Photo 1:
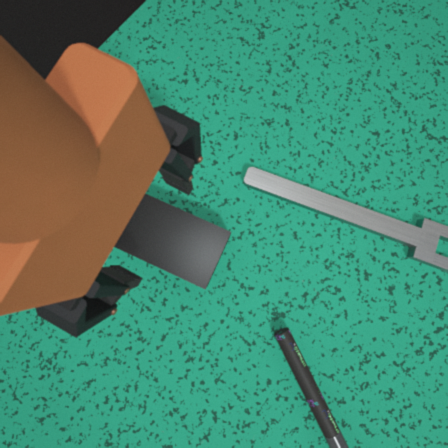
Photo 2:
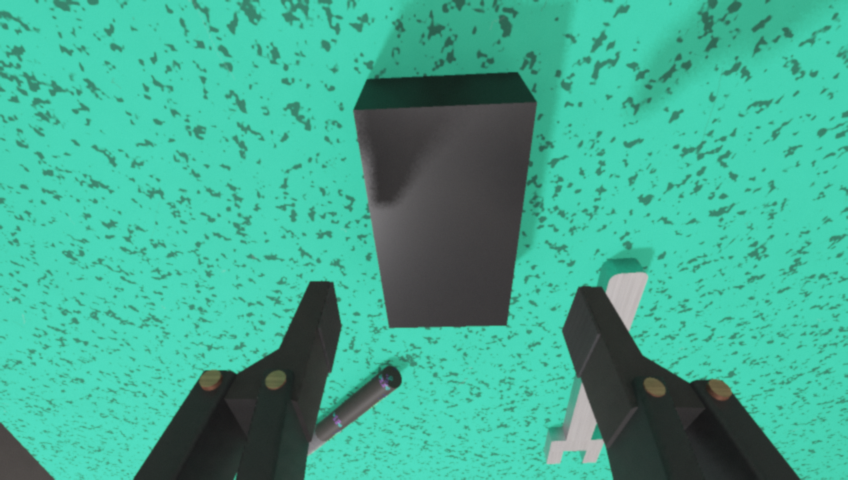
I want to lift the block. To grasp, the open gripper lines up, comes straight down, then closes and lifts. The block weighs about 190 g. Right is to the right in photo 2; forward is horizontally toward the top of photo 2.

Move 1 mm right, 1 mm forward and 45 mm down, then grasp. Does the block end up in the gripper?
Yes.

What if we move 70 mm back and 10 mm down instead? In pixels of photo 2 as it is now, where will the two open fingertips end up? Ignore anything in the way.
(363, 392) and (527, 395)

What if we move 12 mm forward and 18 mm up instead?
(319, 324) and (599, 329)

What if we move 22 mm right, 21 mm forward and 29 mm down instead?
(407, 201) and (623, 205)

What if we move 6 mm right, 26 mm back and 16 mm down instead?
(369, 319) and (556, 322)

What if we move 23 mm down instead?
(349, 259) and (551, 262)

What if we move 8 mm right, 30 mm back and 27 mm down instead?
(378, 303) and (553, 307)

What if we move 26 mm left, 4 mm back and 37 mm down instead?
(293, 241) and (477, 245)

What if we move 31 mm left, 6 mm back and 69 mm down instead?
(301, 203) and (458, 206)
